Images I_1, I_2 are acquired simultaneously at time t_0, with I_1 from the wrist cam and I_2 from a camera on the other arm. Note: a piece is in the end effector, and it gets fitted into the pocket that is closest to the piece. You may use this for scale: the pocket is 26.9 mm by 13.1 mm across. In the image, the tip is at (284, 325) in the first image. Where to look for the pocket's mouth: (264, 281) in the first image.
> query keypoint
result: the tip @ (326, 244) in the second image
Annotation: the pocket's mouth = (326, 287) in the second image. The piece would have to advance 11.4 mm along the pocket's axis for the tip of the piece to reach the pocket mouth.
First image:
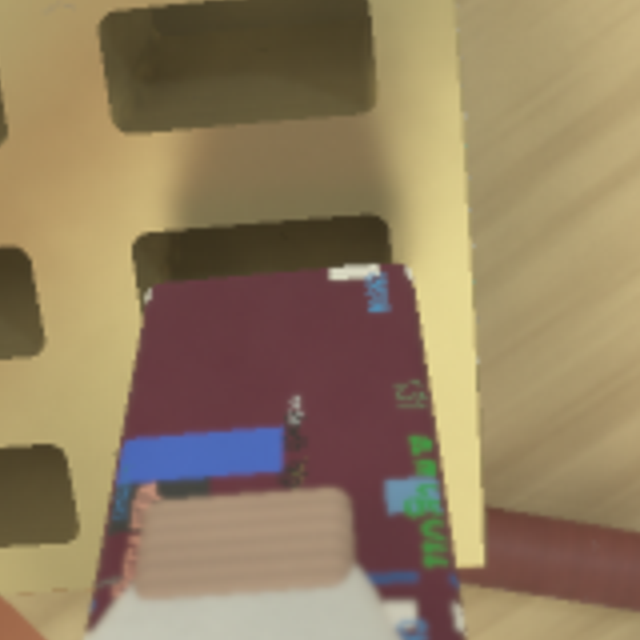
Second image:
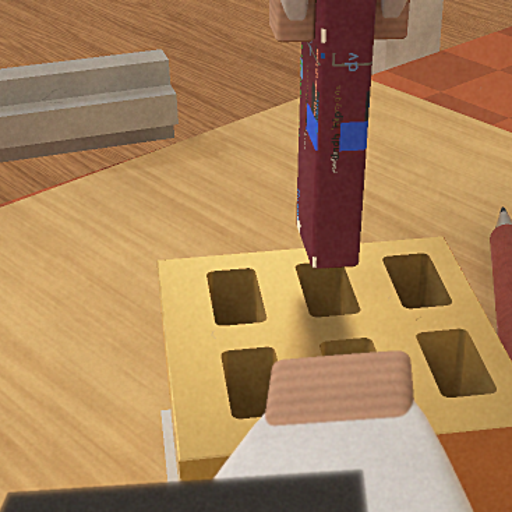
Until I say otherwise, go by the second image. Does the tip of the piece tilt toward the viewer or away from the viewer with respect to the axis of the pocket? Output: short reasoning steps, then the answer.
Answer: Tip at (326, 244)
50 mm back along its center line: (335, 49)
If it were straight, that would be at (329, 51)
The difference has a component of 2.3 px away from the viewer
At about 1.54 px/mm, that's 2.3 / 1.54 = 1.5 mm
Its tail end leans asin(1.5 / 50) = 2° that way, so its tip points toward the viewer
So: toward
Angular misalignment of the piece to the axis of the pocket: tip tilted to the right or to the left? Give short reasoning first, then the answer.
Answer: Tip at (326, 244)
50 mm back along its center line: (335, 49)
If it were straight, that would be at (329, 51)
The difference has a component of 6.5 px to the right
At about 4.38 px/mm, that's 6.5 / 4.38 = 1.5 mm
Its tail end leans asin(1.5 / 50) = 2° that way, so its tip points to the left
So: left
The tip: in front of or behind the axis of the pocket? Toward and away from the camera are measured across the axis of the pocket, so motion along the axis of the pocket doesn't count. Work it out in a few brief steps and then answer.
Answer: The second image: tip at (326, 244), pocket at (326, 287)
The first image: tip at (284, 325), pocket at (264, 281)
Let g be the gap along the axis, d the offset away from the second image's camera, and s the offset to the right in the second image
s ≈ -0.3 mm
In the second image it looks 11.0 mm out along the axis: 0.85 g + 0.52 d = 11.0
In the first image it looks 2.4 mm across the axis (right is positive): 1.0 d + 0.02 s = 2.4
Solving: g = 11.5 mm, d = 2.4 mm
So: behind
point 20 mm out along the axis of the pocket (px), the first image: (255, 363)
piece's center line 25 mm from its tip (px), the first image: (282, 455)
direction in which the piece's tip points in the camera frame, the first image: [0.07, -0.56, 0.82]
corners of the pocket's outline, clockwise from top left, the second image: (294, 264), (341, 260), (362, 313), (310, 318)
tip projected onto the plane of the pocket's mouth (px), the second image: (325, 283)
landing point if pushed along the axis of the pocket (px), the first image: (287, 280)
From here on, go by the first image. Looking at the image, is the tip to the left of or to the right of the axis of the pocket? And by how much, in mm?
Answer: right, 2.4 mm
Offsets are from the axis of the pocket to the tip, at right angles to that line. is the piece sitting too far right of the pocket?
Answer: yes
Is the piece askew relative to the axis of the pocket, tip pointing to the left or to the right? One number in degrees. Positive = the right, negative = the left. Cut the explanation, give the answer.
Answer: -2
